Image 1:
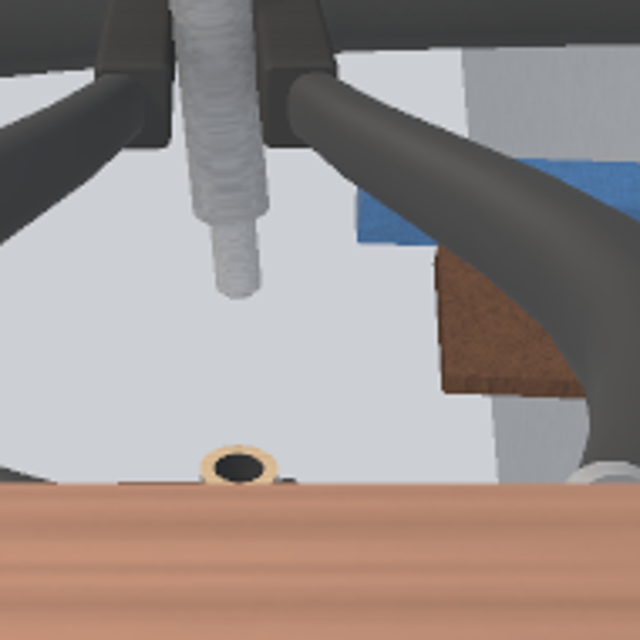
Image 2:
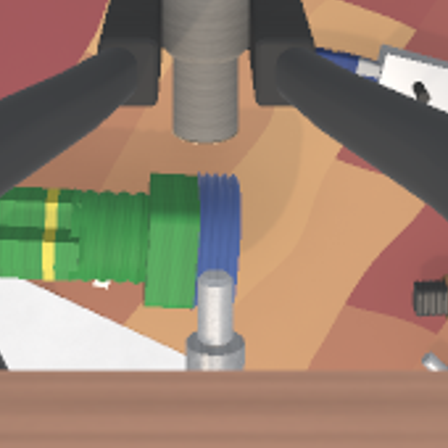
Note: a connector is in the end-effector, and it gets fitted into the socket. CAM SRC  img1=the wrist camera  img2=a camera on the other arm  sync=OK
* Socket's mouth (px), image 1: (238, 468)
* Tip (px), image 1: (239, 290)
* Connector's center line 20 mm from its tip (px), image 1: (224, 138)
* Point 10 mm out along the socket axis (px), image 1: (239, 397)
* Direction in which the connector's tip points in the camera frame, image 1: [0.10, 0.94, 0.31]
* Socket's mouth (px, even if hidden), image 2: (205, 130)
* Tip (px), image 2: (215, 274)
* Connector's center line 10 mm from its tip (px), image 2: (215, 335)
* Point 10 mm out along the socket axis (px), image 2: (205, 192)
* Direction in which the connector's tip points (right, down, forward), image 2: [0.00, -0.98, -0.18]
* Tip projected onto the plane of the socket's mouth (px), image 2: (216, 130)
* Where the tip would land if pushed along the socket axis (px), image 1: (239, 460)

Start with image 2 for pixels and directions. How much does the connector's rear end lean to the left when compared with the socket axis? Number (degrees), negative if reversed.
0

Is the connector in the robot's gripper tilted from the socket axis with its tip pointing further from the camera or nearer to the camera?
Further

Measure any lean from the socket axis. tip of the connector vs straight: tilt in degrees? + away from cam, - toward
+5°

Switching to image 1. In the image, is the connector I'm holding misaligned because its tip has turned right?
Yes
